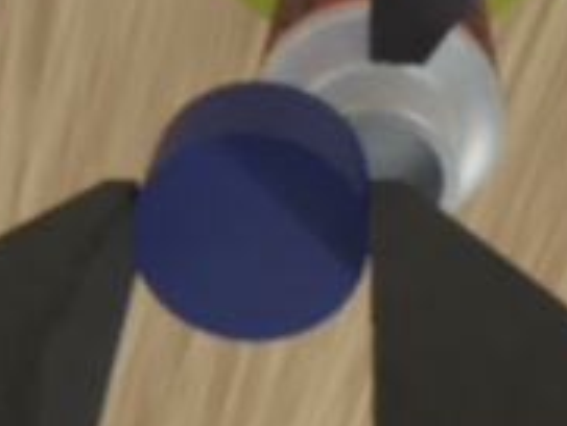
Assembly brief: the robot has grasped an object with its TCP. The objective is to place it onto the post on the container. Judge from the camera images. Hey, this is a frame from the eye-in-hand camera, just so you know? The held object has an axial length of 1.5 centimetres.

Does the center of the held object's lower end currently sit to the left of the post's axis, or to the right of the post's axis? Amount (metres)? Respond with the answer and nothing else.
0.014 m left
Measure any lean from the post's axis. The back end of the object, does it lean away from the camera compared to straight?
No
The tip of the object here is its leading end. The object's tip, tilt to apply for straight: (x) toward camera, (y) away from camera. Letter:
x
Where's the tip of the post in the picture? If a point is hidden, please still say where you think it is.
(374, 183)
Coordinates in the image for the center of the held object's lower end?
(260, 180)
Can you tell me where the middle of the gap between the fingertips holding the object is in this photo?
(256, 212)
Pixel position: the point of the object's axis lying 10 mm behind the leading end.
(254, 218)
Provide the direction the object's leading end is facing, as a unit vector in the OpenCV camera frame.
[0.00, -0.39, 0.92]
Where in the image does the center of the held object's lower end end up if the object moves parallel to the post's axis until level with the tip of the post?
(262, 172)
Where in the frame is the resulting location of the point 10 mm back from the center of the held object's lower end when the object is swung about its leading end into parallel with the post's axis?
(251, 222)
